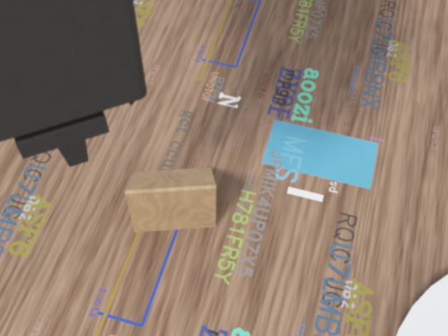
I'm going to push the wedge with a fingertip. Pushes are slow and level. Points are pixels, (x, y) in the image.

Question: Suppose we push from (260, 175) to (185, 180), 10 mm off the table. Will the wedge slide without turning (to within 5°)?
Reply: No.
